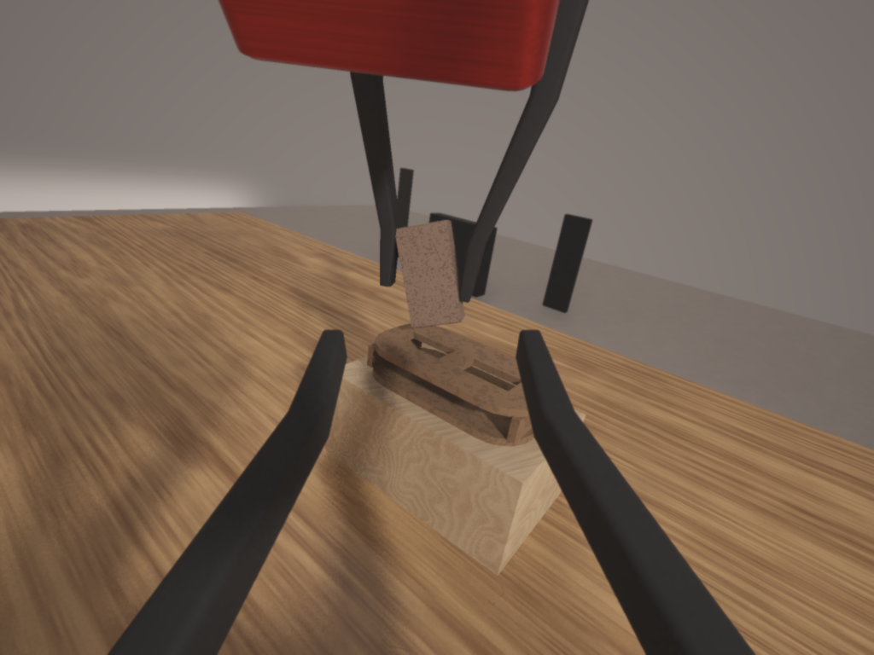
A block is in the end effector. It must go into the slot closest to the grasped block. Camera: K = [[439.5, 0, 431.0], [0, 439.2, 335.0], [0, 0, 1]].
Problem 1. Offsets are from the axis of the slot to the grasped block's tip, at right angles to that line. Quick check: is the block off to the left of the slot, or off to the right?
It's off to the right.
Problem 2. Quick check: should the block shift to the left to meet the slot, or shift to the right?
It should shift to the left.
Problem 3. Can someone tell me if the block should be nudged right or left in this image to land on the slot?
It should be nudged left.
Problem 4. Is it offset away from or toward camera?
Away
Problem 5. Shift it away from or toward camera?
Toward
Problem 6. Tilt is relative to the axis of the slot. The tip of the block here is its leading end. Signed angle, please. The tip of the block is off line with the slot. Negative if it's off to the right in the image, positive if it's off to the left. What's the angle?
-17°
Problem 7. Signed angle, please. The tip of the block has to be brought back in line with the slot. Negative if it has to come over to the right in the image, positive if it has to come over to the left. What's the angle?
17°
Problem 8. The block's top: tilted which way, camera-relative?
Away from the camera.
